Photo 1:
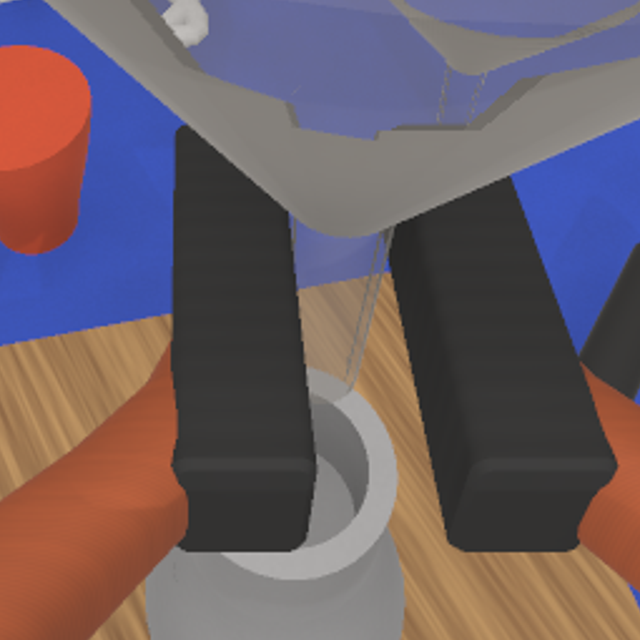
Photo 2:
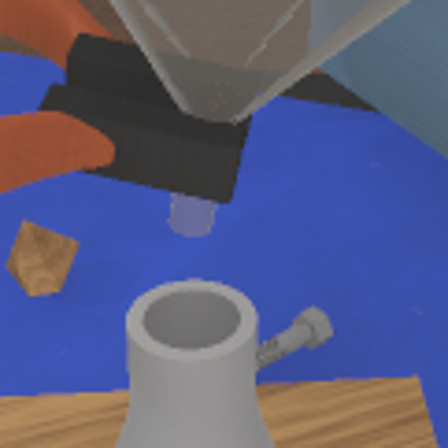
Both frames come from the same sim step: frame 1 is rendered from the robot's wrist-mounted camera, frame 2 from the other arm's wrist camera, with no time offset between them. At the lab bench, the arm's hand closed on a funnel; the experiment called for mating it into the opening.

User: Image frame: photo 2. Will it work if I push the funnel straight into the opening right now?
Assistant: No. Swing the funnel's upper end 9° left and 4° away from the camera, pivoting on its lower end. Then push it straight in.
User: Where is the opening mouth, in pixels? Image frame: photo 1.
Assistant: (287, 464)
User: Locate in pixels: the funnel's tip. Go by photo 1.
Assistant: (317, 370)
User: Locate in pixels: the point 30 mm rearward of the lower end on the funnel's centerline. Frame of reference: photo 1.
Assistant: (352, 117)
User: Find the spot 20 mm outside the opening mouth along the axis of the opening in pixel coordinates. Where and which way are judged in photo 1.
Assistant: (297, 381)
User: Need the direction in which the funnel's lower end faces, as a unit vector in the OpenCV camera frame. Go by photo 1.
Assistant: [0.00, 0.78, 0.63]
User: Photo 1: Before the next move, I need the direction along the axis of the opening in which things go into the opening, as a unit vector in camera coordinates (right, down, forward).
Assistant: [0.03, 0.66, 0.75]
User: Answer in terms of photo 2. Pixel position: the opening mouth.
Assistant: (191, 318)
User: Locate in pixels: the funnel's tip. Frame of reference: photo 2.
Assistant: (190, 224)
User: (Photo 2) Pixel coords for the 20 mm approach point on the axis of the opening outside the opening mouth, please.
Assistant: (190, 226)
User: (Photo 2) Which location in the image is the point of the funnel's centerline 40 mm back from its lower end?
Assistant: (229, 14)
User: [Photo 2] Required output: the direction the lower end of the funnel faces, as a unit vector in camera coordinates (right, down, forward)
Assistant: [-0.23, 0.79, 0.56]
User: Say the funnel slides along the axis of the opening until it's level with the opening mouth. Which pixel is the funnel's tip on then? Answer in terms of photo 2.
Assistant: (191, 324)
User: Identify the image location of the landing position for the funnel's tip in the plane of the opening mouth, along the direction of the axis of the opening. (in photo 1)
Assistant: (304, 461)
